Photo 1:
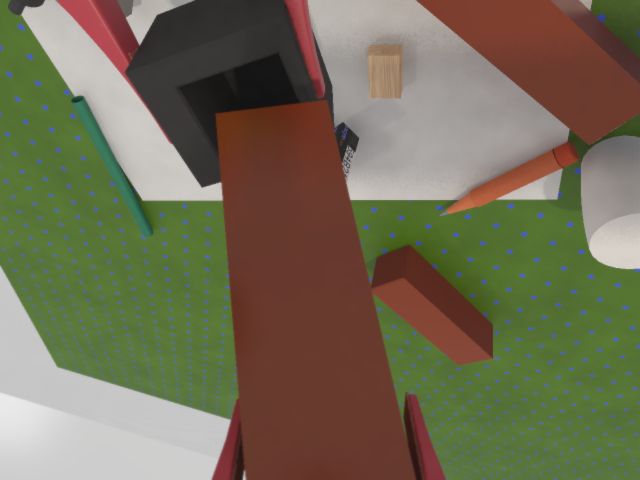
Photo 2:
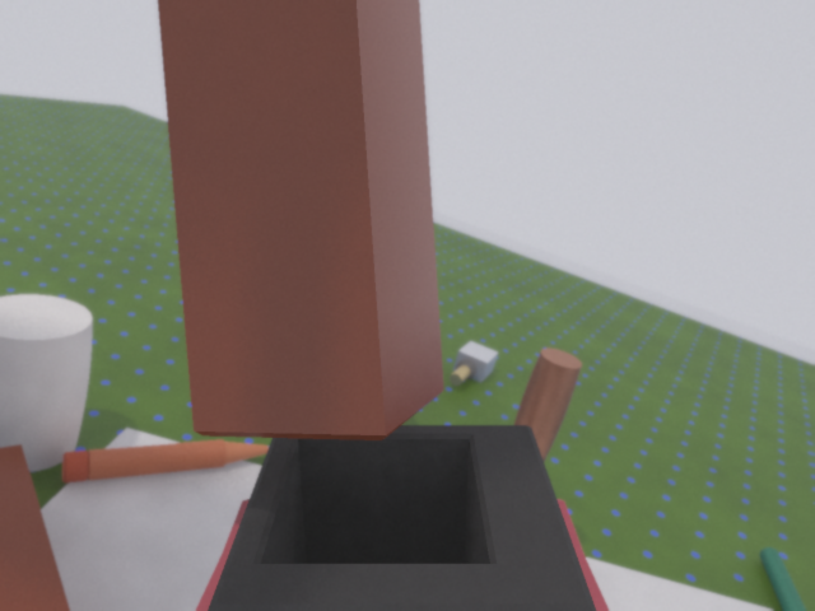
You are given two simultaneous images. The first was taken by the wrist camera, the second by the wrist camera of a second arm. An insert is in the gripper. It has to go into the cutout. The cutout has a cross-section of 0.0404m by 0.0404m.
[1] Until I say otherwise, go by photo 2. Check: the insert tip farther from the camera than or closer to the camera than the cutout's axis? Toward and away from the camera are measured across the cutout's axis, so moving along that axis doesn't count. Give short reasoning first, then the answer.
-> Photo 2: leading end at (331, 414), cutout at (379, 488)
Photo 1: leading end at (275, 141), cutout at (250, 117)
Let g be the gap along the axis, d the offset away from photo 2's camera, and s the offset to the right in photo 2
s ≈ -9.5 mm
In photo 2 it looks 14.8 mm out along the axis: 0.81 g + 0.59 d + 0.03 s = 14.8
In photo 1 it looks 10.7 mm across the axis (right is positive): 0.62 d - 0.78 s = 10.7
Solving: g = 14.8 mm, d = 5.3 mm
Answer: Farther
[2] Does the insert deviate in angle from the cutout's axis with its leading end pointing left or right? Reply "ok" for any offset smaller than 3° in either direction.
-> ok
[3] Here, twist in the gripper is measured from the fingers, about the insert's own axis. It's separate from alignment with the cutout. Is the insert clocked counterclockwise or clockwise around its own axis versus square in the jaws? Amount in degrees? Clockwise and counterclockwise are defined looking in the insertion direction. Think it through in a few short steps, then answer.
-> Across its leading end, its midline runs from (255, 413) to (413, 415)
Square in the fingers, that would run from (254, 414) to (414, 415)
So it's rolled about 1° clockwise
Answer: Clockwise, 1°
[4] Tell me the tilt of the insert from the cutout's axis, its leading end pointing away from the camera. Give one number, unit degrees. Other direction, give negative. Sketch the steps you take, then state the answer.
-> If it were straight, the insert would be seen about 60° from end-on
It's seen about 78° from end-on
Its back end leans 78 - 60 = 18° farther from the camera, so its leading end points closer to the camera
Answer: -18
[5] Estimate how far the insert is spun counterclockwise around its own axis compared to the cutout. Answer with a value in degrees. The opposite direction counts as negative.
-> -18
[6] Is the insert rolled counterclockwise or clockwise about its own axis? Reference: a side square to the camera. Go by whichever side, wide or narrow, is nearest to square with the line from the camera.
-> Clockwise
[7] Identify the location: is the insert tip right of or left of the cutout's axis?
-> Left
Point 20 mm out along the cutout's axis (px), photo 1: (245, 147)
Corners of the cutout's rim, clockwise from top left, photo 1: (178, 88), (278, 54), (315, 144), (227, 170)
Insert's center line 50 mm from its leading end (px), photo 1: (294, 259)
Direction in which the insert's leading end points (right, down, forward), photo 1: [-0.16, -0.86, 0.48]
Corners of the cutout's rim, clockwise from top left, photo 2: (297, 435), (469, 435), (490, 559), (259, 559)
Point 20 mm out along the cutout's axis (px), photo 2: (378, 402)
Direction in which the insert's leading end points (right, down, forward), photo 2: [0.06, 1.00, 0.05]
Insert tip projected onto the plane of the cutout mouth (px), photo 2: (333, 476)
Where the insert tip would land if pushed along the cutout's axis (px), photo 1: (277, 119)
